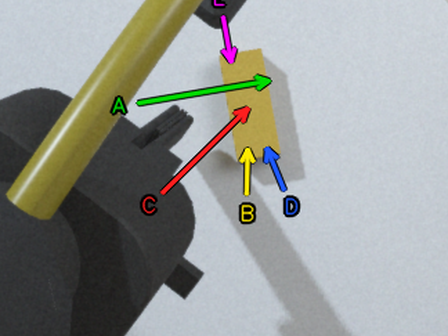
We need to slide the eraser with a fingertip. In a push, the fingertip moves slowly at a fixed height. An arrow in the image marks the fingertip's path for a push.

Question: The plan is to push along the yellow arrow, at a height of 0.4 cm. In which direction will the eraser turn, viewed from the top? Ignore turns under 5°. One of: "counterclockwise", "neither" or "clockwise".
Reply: neither
